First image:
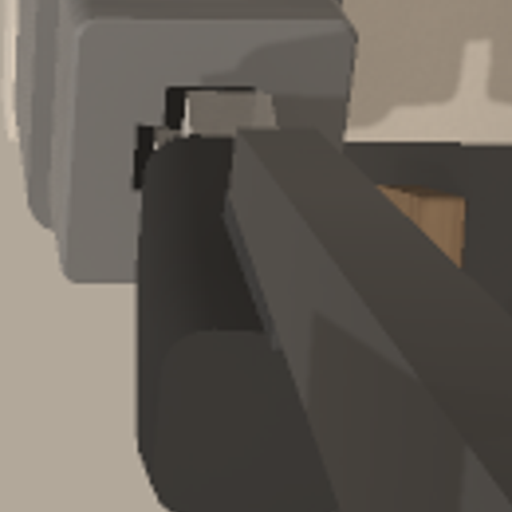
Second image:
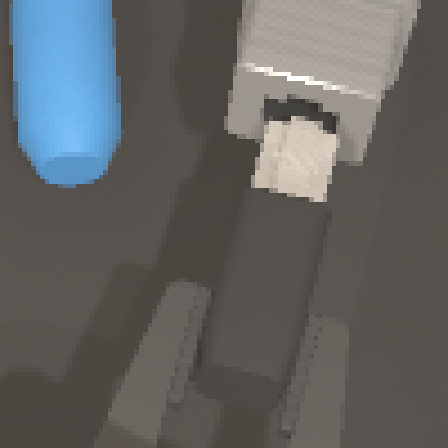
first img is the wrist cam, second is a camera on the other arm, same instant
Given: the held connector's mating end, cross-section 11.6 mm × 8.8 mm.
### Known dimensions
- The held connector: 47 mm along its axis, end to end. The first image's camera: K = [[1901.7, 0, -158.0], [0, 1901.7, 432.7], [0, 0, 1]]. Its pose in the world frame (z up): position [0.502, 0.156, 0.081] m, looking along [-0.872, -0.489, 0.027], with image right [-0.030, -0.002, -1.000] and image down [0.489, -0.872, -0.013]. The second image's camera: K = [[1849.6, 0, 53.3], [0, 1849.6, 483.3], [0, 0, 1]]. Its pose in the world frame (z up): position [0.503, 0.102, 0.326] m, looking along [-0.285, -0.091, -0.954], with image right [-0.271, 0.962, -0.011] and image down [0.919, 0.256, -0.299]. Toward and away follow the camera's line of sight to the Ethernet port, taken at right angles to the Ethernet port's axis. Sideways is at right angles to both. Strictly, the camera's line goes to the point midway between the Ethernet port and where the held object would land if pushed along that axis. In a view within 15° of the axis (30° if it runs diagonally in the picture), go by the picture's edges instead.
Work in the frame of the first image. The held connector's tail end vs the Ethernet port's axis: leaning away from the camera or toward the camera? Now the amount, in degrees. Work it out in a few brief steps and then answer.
If it were straight, the held connector would be seen about 23° from end-on
It's seen about 20° from end-on
Its tail end leans 23 - 20 = 3° toward the camera, so its leading end points away from the camera
Answer: Toward, 3°
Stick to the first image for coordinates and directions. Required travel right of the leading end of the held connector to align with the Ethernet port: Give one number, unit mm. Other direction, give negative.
-1.2
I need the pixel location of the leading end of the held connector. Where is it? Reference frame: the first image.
[221, 159]
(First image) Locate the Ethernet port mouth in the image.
[204, 158]
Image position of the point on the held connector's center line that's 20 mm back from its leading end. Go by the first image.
[233, 255]
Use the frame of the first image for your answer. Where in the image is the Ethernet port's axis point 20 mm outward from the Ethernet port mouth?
[241, 256]
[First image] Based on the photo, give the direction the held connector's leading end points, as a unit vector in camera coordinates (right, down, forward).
[0.13, -0.47, 0.87]
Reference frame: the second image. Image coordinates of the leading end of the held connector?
[301, 138]
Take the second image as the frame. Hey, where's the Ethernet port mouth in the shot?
[300, 117]
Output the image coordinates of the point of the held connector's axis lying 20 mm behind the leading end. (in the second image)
[275, 241]
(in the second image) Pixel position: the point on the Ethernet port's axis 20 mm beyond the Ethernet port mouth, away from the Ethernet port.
[270, 224]
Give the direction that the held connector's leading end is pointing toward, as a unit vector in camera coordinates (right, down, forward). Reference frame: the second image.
[0.26, -0.89, 0.38]
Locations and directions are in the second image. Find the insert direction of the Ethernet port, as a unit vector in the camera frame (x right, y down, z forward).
[0.27, -0.92, 0.28]
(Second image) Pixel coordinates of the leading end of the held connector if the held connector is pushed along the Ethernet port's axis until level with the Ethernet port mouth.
[306, 121]
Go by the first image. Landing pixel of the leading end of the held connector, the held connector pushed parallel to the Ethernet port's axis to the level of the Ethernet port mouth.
[215, 145]
